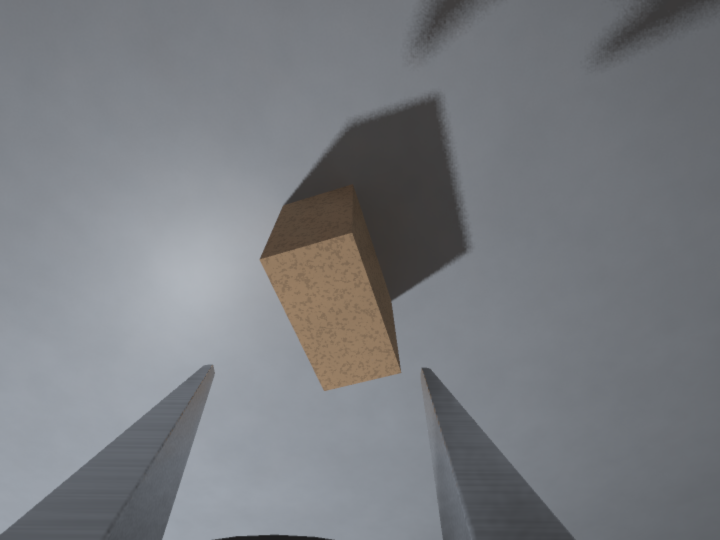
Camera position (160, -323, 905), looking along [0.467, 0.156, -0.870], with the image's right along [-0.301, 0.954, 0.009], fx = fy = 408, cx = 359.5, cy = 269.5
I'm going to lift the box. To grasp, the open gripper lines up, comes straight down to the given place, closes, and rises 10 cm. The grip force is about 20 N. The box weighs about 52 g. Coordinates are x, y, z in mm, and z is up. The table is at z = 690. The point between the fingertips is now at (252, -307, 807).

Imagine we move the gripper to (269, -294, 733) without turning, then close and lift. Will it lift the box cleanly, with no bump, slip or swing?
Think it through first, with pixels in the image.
Open fingertips: (281, 294) and (412, 296)
Their height above the table: 43 mm
Way in: clear.
The fingers overlap it by 21 mm from their tips.
Width at the pads: 46 mm
Once gripped, the pads press on it about 15° from head-on.
Weight: about 52 g
Center of mass: (338, 284), 1 mm horizontally from the middle of where it's gripped
The pads can hold that.
Answer: Yes.

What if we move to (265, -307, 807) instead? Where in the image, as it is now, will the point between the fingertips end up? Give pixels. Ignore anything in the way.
(308, 398)

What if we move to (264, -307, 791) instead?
(313, 361)

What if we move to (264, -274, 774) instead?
(393, 352)

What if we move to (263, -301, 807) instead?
(326, 398)

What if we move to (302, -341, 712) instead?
(250, 302)

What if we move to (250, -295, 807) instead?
(356, 374)

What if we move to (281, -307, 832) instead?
(286, 499)

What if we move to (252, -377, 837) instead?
(10, 396)
